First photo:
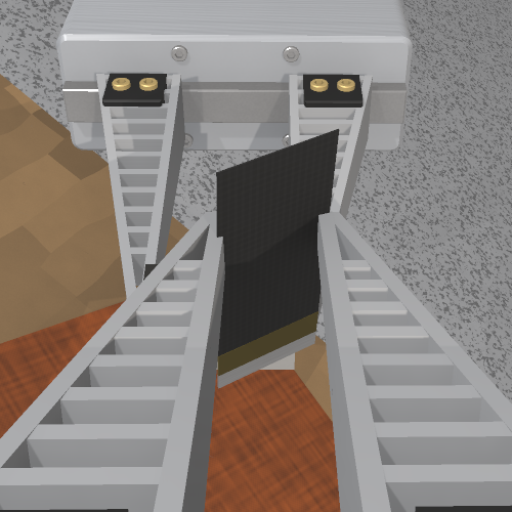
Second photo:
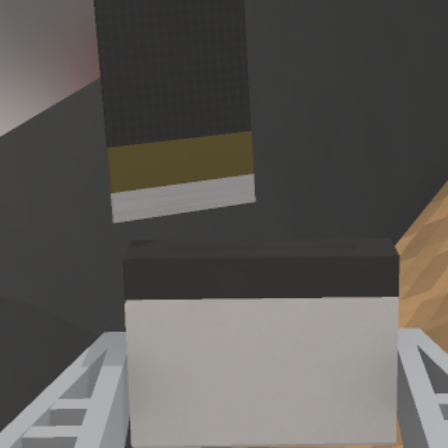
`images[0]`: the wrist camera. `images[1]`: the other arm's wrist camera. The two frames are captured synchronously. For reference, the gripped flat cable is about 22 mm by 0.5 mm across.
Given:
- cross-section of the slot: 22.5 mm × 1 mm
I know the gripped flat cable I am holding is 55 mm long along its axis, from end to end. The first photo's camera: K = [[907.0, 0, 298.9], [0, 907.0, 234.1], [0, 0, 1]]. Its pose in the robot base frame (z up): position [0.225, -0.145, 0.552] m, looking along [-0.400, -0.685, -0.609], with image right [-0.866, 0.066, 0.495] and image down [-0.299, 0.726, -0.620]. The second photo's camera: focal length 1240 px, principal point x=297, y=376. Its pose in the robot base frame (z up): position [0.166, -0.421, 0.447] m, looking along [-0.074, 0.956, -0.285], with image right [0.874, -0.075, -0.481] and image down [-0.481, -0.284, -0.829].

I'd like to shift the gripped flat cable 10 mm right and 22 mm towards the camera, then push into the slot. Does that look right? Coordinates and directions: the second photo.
Not yet. Tilt the gripped flat cable's back end 2 degrees right, pivoting on its tip. Roll it 31 degrees clockwise, as seen from its back end. Then make that move, and guide it straight in.
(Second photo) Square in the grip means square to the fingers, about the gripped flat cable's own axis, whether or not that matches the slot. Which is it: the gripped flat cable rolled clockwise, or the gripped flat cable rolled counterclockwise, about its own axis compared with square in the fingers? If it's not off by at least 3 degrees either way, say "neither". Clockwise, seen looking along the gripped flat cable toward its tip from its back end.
Counterclockwise
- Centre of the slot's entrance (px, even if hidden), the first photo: x=219, y=283
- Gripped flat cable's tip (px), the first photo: x=267, y=364
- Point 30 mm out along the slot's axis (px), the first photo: x=213, y=179
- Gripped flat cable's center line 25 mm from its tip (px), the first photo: x=272, y=280
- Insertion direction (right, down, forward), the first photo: [-0.02, 0.70, 0.72]
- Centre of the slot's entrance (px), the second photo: x=261, y=247
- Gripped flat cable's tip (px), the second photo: x=186, y=211
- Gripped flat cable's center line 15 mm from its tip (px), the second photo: x=178, y=101
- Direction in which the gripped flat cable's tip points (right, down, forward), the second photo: [0.04, 0.95, 0.31]
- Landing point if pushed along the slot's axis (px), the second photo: x=186, y=217
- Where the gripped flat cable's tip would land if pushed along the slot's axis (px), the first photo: x=267, y=366
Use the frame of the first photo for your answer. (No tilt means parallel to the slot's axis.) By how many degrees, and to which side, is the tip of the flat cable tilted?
2° to the left
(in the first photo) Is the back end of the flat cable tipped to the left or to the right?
right
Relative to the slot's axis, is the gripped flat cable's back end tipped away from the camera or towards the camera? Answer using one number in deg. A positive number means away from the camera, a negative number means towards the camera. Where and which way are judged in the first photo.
0
